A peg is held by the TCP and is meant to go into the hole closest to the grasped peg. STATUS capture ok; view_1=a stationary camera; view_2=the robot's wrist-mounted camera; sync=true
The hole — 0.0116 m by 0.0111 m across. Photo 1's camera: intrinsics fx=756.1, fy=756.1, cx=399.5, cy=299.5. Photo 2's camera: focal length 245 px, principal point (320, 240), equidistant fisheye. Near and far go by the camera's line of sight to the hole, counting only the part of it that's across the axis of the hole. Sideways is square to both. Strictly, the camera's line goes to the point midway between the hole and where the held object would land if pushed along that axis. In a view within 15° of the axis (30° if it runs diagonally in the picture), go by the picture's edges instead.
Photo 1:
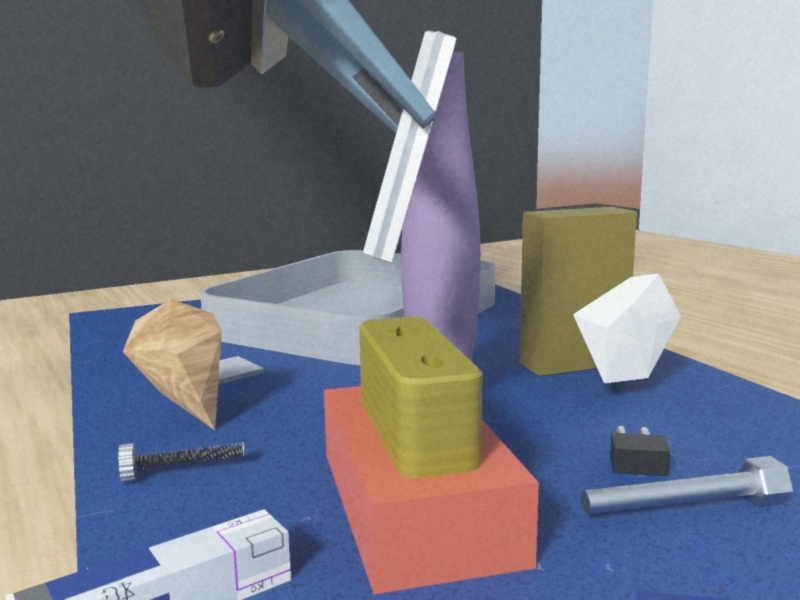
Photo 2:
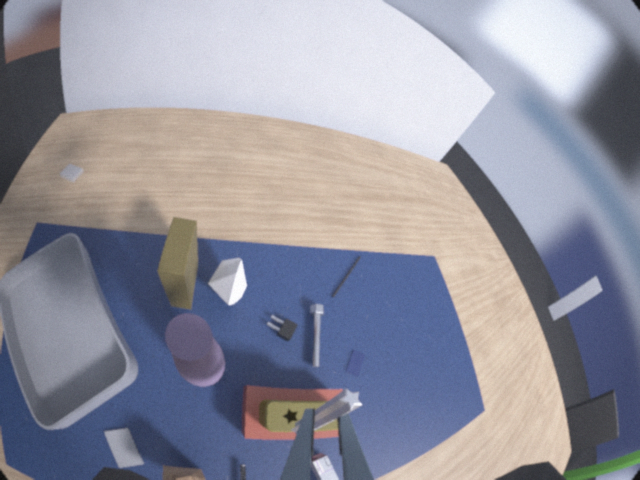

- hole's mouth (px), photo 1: (404, 331)
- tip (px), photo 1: (378, 258)
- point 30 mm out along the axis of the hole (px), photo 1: (403, 231)
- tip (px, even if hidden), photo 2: (298, 430)
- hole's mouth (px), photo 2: (290, 416)
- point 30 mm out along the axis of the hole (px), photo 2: (306, 420)
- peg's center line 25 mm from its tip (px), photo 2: (313, 421)
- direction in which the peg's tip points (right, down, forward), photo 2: [-0.37, 0.77, 0.52]
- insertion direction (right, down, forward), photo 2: [-0.39, 0.56, 0.73]
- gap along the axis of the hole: 22.1 mm
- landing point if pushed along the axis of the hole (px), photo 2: (287, 426)
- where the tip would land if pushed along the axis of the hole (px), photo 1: (380, 331)
